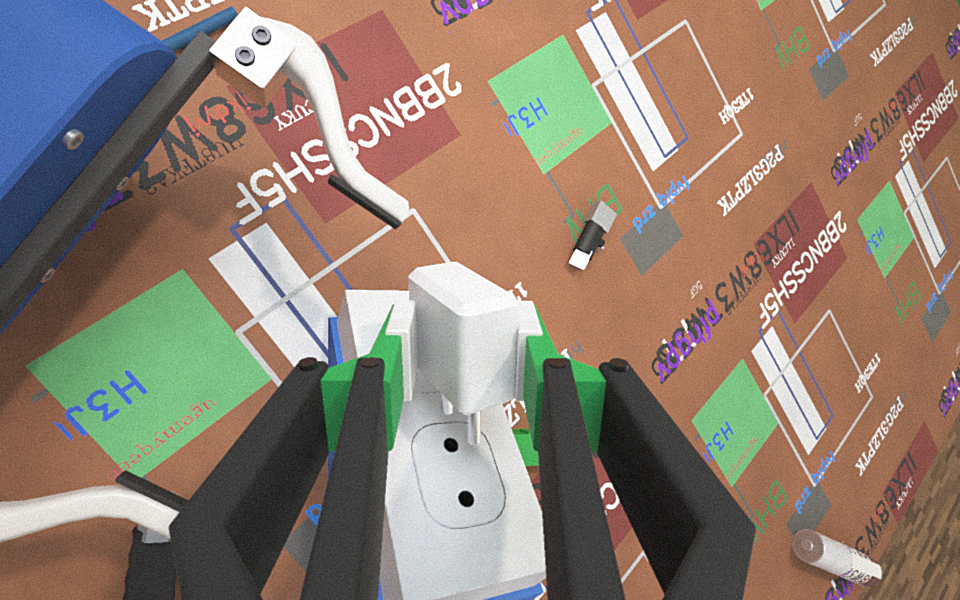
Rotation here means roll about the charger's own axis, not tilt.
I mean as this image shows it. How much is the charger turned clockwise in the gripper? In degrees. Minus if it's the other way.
-28.8
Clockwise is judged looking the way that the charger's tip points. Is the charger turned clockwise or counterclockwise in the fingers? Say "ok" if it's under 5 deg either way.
counterclockwise
